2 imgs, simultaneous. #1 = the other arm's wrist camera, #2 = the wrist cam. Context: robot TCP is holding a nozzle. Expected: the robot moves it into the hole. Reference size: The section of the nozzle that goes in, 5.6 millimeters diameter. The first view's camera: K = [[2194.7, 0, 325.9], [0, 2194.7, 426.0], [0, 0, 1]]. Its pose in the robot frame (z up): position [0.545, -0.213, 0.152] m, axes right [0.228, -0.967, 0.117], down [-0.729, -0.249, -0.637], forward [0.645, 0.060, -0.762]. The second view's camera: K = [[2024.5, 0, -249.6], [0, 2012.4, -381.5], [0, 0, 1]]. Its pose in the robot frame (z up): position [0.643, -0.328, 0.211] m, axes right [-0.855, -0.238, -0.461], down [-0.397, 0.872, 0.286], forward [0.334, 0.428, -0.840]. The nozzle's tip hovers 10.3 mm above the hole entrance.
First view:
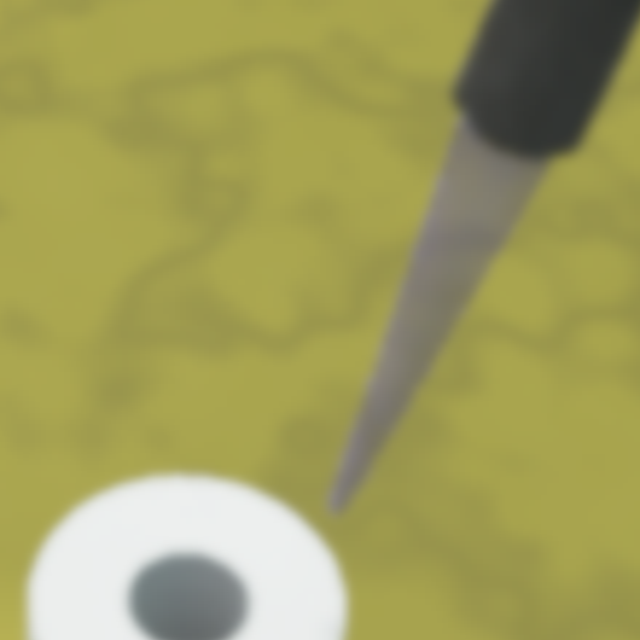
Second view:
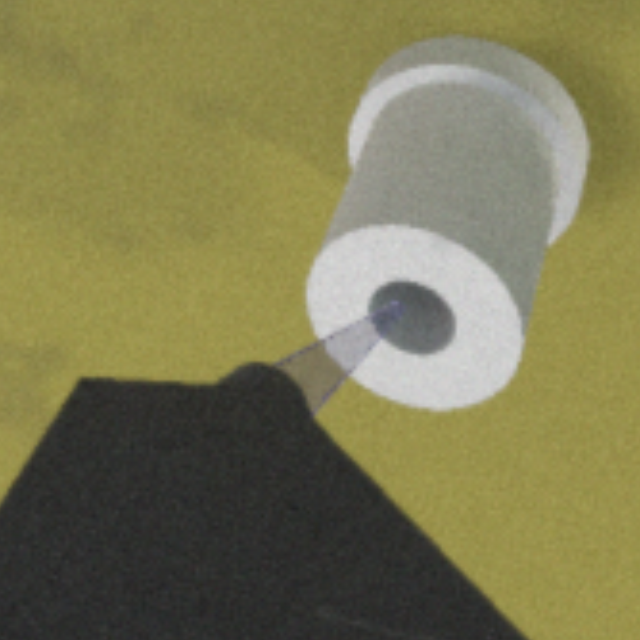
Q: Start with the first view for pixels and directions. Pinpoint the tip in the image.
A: [335, 509]
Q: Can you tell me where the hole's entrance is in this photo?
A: [188, 601]
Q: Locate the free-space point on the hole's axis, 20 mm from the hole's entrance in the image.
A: [212, 401]
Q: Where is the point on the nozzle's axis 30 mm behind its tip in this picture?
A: [523, 101]
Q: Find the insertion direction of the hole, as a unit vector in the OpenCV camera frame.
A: [-0.12, 0.64, 0.76]
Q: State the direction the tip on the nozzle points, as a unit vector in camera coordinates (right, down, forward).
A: [-0.33, 0.75, 0.57]
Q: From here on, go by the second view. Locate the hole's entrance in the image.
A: [412, 318]
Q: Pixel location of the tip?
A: [400, 306]
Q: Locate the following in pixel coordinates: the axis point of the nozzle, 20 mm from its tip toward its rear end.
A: [312, 375]
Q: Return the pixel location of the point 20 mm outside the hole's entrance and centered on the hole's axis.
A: [370, 447]
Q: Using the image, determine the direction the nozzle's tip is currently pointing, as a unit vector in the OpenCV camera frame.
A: [0.62, -0.02, 0.78]
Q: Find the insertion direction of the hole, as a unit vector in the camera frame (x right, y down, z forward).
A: [0.46, -0.29, 0.84]
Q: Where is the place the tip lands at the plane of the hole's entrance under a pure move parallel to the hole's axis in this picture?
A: [420, 245]
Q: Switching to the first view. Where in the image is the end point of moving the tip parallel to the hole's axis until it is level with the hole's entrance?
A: [316, 605]
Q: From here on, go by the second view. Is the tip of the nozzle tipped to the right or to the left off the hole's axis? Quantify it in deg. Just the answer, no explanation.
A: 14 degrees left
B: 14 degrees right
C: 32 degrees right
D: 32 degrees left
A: B
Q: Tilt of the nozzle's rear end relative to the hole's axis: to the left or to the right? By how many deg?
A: left, 14 degrees
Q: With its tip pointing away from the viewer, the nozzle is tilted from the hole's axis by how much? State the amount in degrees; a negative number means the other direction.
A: 12
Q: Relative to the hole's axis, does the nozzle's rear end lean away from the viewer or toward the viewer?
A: toward
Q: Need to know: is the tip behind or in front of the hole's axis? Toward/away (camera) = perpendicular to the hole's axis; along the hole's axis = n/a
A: in front
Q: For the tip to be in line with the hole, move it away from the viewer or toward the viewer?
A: away
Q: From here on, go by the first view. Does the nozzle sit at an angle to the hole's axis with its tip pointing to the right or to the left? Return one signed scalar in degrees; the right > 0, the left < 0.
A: -12
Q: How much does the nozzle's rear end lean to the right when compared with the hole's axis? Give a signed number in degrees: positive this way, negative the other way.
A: 12
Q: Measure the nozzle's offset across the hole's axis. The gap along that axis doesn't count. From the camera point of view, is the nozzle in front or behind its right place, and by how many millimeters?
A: Behind, 1 mm
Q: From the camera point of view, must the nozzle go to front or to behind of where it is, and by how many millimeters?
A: To front, 1 mm
